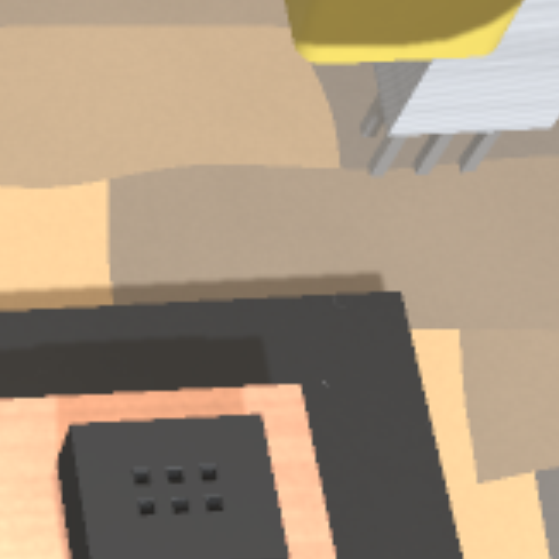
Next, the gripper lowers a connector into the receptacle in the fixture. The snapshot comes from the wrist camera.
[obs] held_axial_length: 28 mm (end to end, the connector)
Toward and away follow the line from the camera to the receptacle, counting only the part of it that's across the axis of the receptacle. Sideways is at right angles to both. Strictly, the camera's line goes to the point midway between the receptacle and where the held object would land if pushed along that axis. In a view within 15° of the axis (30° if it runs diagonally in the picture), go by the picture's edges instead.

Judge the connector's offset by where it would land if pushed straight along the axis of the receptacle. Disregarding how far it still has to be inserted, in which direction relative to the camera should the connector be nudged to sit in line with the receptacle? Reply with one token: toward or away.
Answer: toward
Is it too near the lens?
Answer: No
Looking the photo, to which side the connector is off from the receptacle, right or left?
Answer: Right
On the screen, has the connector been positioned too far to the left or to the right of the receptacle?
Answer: It has been positioned too far to the right.
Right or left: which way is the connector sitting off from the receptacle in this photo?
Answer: right
